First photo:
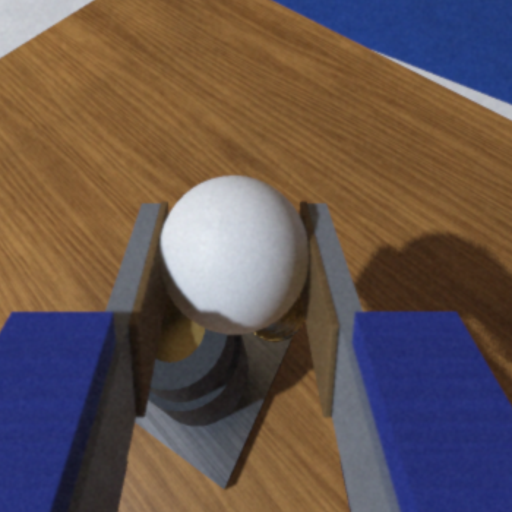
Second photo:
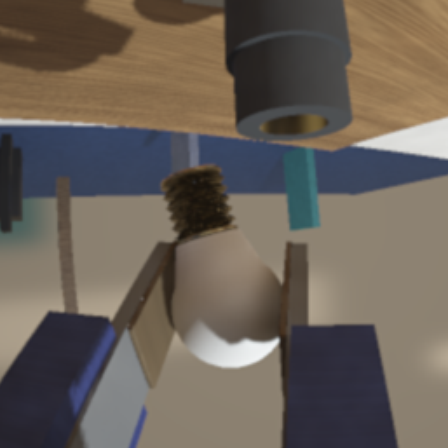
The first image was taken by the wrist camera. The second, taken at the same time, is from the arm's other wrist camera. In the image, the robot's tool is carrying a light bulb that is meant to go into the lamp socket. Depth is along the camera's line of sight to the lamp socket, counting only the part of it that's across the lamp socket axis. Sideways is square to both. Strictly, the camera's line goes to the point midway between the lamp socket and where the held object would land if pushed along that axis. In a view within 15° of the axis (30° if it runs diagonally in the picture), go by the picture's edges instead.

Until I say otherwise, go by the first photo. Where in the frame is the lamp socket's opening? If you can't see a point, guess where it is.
[173, 325]

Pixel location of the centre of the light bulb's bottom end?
[276, 306]

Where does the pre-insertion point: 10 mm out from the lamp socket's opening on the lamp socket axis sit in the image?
[165, 314]

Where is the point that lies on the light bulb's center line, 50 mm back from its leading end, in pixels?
[209, 219]

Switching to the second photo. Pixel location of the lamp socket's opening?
[294, 125]

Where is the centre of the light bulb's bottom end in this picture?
[190, 175]

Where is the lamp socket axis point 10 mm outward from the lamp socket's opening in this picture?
[298, 163]

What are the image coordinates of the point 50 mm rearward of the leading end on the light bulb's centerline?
[247, 361]

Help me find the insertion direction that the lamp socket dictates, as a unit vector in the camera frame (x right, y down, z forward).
[-0.09, -0.99, 0.06]

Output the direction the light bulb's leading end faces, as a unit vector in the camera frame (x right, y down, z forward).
[-0.30, -0.95, 0.05]

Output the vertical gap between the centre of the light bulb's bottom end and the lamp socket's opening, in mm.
9.9 mm

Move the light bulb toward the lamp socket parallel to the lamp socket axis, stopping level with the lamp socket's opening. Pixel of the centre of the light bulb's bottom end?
[189, 138]

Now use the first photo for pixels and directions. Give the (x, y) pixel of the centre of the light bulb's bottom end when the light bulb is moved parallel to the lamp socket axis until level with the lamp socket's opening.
[277, 318]

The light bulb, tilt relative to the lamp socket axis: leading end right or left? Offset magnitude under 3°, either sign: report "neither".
right

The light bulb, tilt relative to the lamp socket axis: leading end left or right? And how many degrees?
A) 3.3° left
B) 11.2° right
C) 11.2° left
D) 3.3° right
B

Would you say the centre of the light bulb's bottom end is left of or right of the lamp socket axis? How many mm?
right, 26.4 mm

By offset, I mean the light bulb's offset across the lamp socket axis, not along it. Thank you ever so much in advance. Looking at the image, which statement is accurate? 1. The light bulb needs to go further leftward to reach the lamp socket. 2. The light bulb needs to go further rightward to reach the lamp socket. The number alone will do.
1

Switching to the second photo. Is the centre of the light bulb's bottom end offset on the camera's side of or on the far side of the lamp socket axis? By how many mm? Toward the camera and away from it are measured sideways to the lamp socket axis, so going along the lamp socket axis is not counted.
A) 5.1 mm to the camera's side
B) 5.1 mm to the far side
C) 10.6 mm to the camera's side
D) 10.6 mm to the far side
B

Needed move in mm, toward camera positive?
5.1 mm

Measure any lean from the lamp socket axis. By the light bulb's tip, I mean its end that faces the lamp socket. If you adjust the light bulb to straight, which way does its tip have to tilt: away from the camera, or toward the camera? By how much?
Toward the camera, 1.7 degrees

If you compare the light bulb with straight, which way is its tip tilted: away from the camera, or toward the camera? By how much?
Away from the camera, 1.7 degrees
